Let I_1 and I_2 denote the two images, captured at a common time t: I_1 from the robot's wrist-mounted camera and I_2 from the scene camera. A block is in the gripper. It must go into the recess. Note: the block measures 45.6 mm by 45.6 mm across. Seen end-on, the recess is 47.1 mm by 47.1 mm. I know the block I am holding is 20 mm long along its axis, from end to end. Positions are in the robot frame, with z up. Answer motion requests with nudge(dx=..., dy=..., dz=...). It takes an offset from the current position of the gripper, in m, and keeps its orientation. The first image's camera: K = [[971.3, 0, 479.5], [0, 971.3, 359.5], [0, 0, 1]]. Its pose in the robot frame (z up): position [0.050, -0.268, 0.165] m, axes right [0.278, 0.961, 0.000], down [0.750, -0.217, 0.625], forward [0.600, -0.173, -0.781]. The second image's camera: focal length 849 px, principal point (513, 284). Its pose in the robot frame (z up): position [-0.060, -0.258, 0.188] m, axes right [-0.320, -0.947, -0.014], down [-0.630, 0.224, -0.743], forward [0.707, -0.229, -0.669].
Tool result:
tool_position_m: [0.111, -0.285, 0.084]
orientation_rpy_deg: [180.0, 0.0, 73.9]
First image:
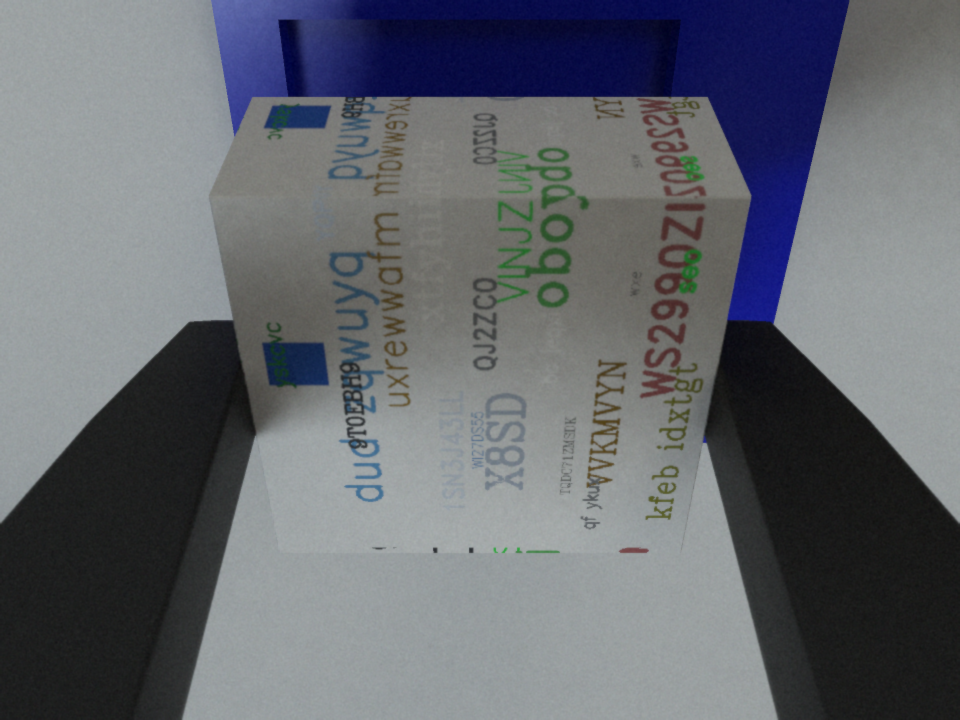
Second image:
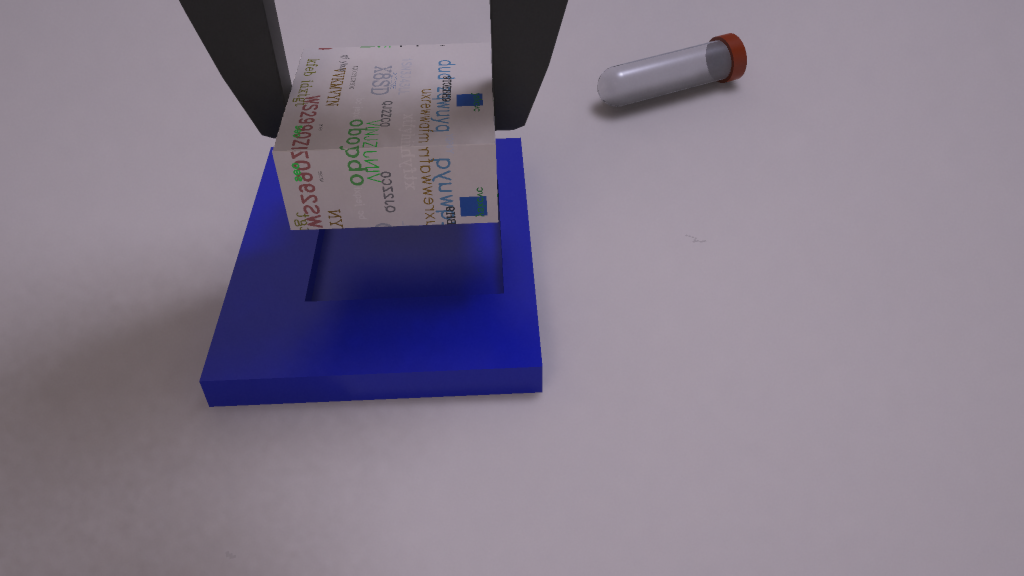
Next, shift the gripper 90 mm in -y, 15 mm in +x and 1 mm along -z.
nudge(dx=0.015, dy=-0.090, dz=-0.001)
